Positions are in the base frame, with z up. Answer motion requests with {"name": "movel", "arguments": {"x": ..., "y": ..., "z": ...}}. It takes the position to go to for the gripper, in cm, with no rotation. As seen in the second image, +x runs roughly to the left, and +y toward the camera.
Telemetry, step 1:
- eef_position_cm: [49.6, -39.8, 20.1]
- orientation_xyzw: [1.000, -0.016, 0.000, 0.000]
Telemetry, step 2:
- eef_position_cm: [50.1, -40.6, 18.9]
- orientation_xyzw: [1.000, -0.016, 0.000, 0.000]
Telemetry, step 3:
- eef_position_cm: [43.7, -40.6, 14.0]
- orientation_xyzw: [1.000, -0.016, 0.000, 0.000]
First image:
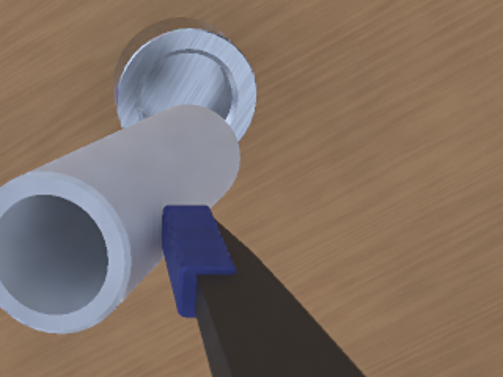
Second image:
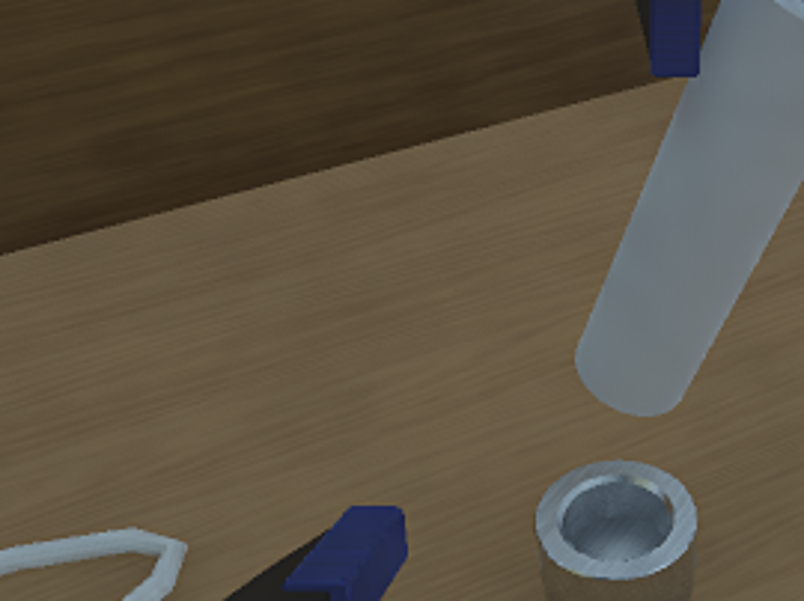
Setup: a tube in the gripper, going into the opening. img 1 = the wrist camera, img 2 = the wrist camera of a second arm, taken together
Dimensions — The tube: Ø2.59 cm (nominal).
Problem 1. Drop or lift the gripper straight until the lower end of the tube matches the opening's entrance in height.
{"name": "movel", "arguments": {"x": 43.7, "y": -40.6, "z": 9.6}}
